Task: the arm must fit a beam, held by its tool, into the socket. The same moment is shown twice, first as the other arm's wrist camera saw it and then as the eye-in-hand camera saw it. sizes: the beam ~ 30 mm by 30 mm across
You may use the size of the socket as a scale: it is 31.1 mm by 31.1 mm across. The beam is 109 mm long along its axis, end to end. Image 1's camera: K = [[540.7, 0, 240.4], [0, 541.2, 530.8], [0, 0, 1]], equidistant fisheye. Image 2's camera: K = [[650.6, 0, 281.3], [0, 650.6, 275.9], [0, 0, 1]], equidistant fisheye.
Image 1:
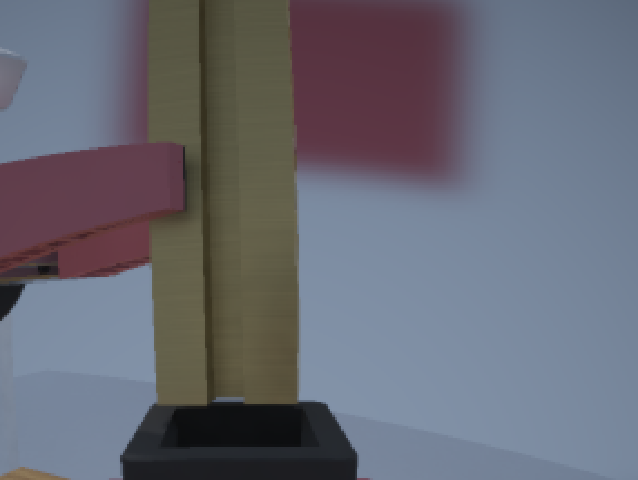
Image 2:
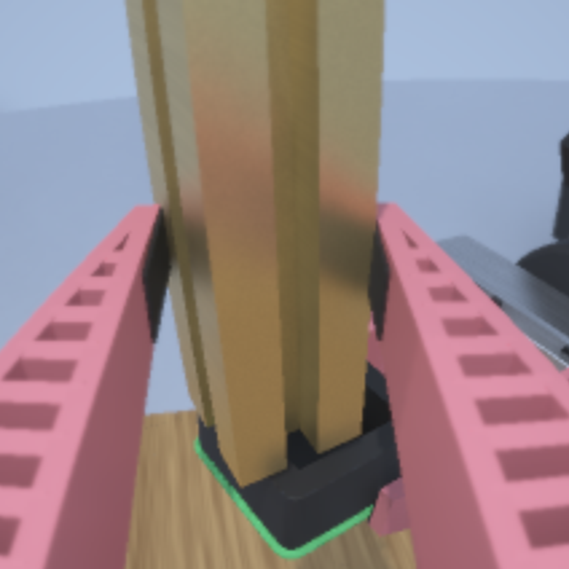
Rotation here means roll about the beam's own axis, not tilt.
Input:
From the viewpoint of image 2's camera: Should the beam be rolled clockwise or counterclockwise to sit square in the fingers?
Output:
clockwise
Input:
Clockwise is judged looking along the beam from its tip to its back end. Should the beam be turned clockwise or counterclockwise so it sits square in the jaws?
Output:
counterclockwise
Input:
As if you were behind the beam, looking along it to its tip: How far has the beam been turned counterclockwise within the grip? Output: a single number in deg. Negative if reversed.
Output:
26
